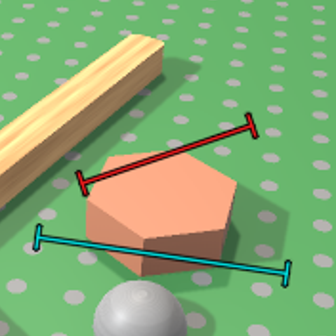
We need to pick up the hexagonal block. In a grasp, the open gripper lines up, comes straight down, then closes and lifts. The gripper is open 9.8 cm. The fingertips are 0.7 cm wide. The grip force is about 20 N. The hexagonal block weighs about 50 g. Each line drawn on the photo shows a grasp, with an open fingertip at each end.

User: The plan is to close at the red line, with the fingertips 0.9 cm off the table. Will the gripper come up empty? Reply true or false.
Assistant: true
